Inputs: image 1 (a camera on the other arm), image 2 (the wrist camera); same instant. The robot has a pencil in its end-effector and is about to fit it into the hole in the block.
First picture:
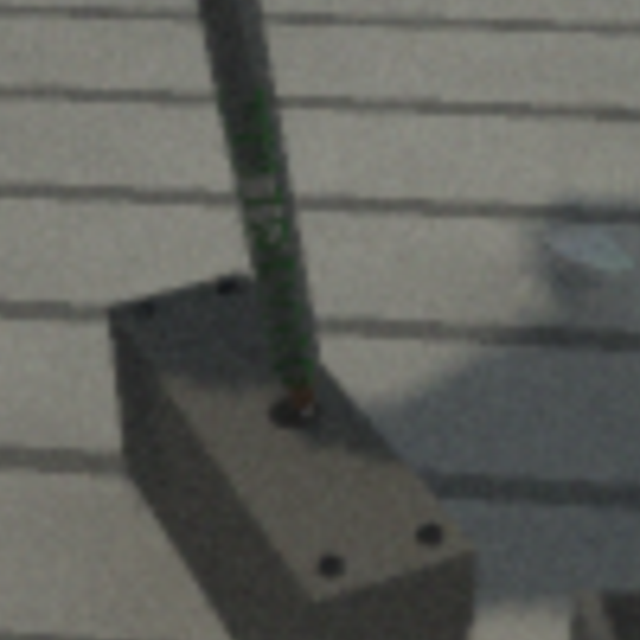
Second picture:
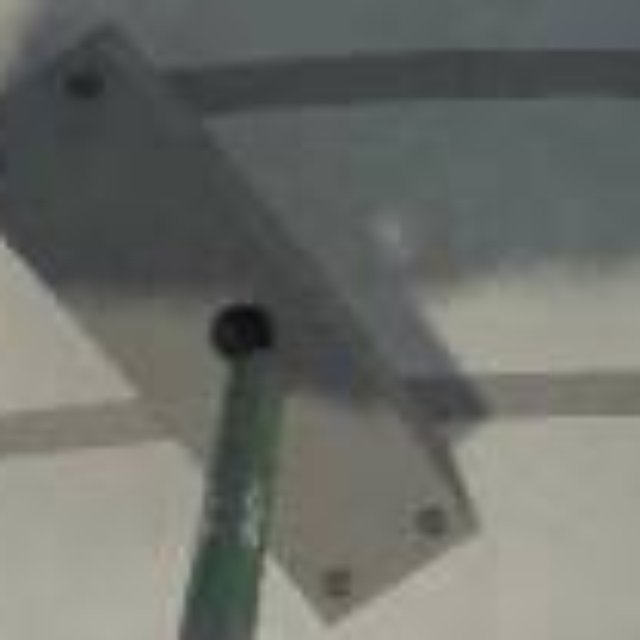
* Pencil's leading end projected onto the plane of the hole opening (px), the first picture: [305, 421]
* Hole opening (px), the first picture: [294, 413]
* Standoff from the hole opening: 1.5 mm
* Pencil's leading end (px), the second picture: [260, 351]
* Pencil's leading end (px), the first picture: [305, 413]
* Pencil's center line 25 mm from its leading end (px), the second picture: [246, 438]
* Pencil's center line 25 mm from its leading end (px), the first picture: [285, 304]
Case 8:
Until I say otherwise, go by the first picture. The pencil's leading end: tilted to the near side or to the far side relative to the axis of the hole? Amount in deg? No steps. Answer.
Far side, 10.7°
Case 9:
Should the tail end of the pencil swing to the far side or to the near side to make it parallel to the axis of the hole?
Far side
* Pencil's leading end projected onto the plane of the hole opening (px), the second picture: [260, 348]
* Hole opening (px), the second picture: [243, 335]
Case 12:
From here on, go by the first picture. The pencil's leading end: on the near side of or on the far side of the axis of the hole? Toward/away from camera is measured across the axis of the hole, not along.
Near side
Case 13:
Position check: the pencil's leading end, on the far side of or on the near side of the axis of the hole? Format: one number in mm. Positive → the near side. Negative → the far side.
+2.4
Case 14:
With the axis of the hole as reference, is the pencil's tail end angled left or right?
Left
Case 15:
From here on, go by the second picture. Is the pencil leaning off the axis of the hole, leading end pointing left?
No
